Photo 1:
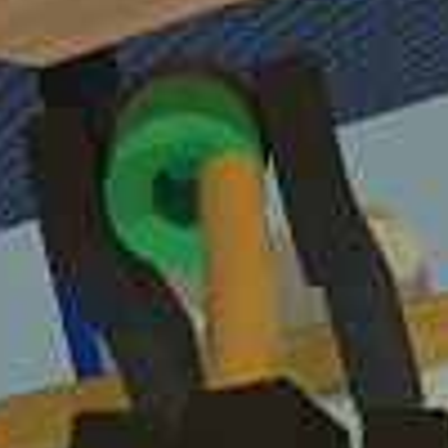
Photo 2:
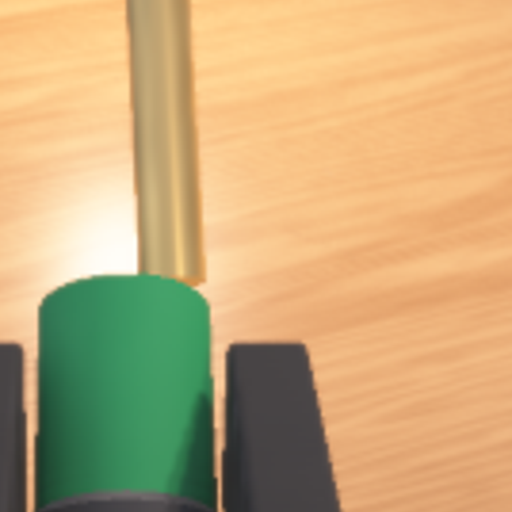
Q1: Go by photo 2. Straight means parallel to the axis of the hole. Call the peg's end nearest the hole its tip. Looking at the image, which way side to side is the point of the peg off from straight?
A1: Right
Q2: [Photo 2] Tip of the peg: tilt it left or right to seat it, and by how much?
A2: Left by 2°
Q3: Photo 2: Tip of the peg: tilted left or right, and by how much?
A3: Right by 2°
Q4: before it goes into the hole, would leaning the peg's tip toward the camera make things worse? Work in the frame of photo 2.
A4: no
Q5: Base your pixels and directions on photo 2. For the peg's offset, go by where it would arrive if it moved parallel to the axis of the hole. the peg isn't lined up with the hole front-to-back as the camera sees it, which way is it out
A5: back, away from the camera
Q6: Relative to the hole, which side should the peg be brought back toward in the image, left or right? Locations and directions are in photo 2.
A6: Left
